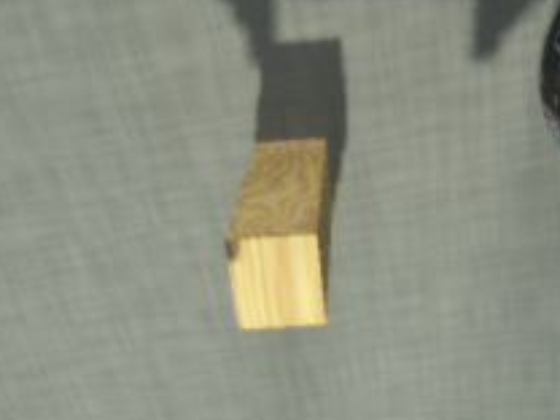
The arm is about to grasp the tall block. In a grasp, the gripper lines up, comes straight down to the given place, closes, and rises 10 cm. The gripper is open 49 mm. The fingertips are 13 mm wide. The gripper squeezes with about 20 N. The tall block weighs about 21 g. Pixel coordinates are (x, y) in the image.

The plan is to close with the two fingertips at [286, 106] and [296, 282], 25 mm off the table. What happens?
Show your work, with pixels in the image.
Way in: clear.
The fingers overlap it by 47 mm from their tips.
Width at the pads: 22 mm
Once gripped, the pads press on it head-on.
Weight: about 21 g
Center of mass: [286, 224], 1 mm horizontally from the middle of where it's gripped
The pads can hold that.
Answer: It's held firmly, and lifts cleanly.
